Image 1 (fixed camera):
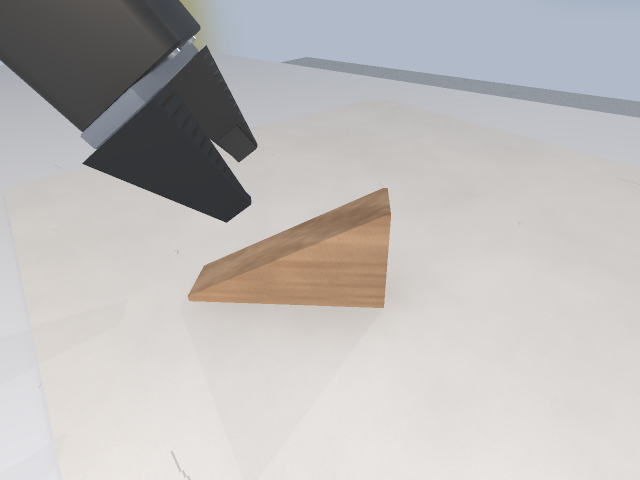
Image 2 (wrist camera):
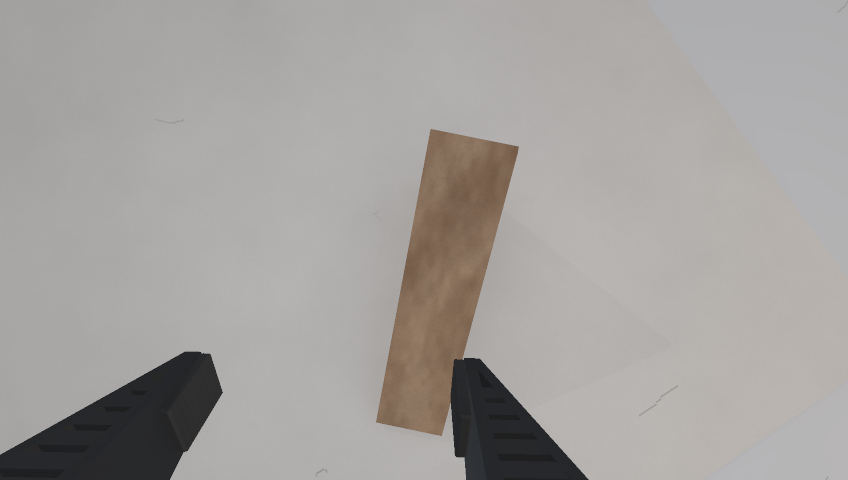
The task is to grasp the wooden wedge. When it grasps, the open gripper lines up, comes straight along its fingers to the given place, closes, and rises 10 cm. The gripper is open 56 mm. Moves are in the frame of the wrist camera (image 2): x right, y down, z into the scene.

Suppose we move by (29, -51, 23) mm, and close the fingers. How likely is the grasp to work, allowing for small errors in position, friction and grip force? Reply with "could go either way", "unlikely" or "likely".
likely

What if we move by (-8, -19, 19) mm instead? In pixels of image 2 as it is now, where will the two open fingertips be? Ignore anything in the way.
(227, 282) and (418, 287)

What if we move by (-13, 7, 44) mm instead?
(250, 347) and (405, 351)

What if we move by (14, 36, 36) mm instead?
(319, 440) and (483, 443)

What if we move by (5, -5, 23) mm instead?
(276, 326) and (460, 331)

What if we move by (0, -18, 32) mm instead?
(273, 283) and (444, 287)

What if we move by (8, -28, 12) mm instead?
(272, 253) and (477, 258)

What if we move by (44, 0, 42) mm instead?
(410, 329) and (566, 333)
